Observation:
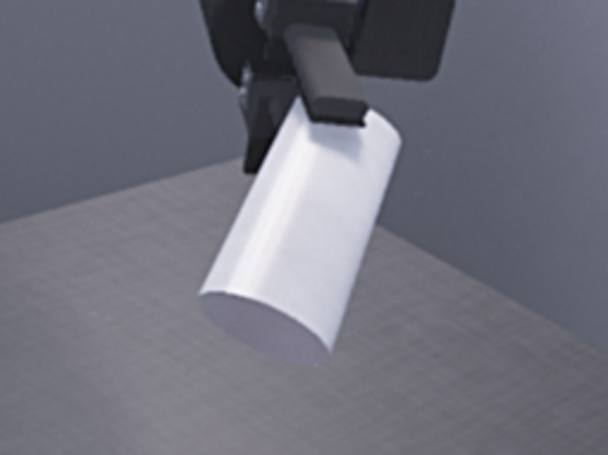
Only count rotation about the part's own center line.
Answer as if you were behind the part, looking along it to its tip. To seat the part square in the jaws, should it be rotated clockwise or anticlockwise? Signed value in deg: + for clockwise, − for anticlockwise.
+12
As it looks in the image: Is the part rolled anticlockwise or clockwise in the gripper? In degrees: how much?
Clockwise, 12 degrees
